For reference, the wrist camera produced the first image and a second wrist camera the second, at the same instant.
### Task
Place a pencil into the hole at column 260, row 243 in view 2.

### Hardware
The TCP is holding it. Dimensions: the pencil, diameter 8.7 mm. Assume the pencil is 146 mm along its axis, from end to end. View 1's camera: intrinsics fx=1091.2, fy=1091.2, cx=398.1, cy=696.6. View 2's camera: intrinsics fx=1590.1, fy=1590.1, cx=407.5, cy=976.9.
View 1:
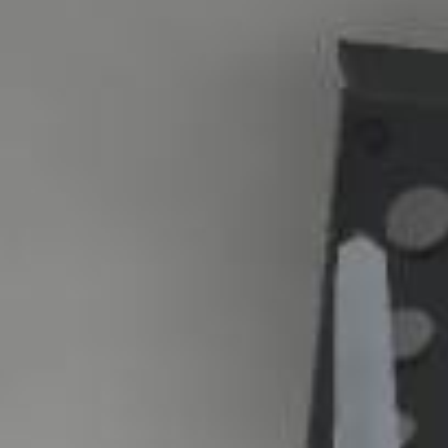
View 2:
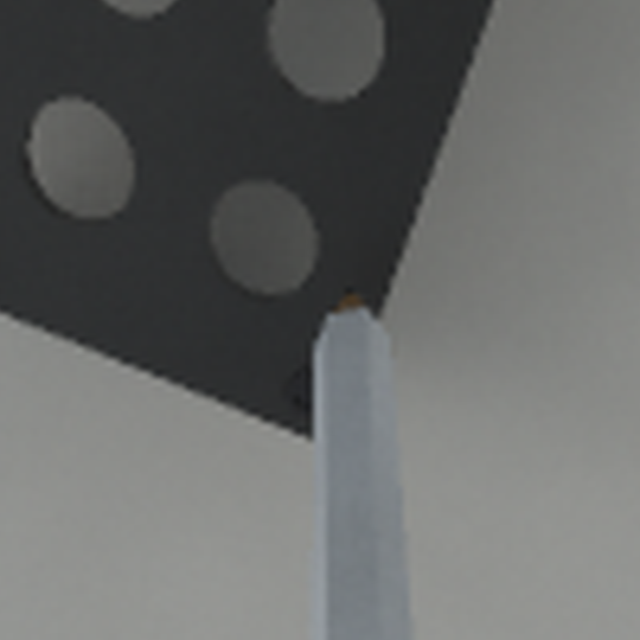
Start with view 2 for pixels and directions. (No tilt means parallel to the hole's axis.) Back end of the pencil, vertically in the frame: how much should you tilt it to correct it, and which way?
7°, up
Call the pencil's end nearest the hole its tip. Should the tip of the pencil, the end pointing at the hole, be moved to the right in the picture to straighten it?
Yes
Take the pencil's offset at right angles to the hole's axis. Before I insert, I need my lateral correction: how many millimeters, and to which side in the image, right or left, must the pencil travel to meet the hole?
11.2 mm, left
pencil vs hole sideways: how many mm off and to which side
11.2 mm, right
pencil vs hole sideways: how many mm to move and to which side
11.2 mm, left
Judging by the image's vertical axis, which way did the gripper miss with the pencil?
Down
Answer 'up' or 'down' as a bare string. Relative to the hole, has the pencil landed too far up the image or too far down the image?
down
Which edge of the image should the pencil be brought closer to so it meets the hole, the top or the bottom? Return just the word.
top
